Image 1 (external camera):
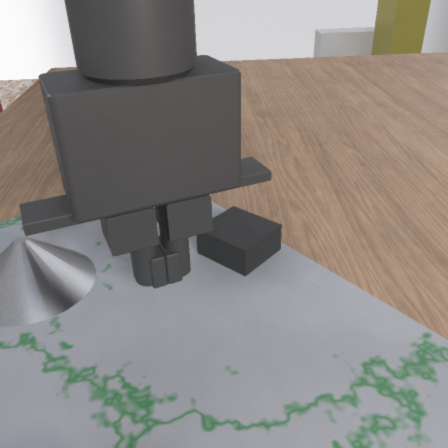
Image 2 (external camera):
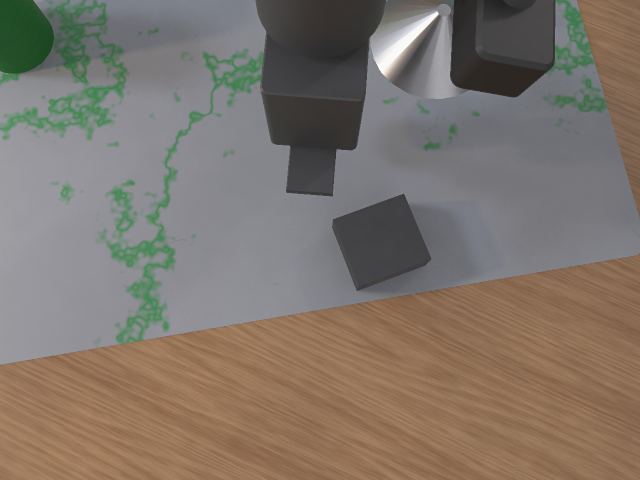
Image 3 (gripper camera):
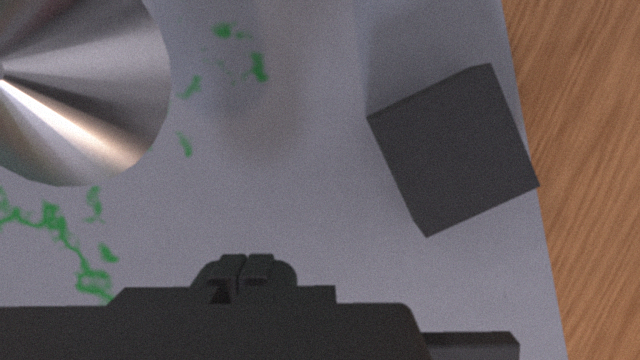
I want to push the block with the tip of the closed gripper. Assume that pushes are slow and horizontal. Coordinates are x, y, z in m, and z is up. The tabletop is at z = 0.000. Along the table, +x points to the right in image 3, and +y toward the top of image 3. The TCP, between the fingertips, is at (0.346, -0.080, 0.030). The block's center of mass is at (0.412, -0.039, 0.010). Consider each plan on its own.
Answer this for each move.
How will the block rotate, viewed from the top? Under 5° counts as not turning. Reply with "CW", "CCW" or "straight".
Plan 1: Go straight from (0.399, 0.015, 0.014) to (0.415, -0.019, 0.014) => CW
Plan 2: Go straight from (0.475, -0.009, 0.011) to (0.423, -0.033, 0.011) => straight
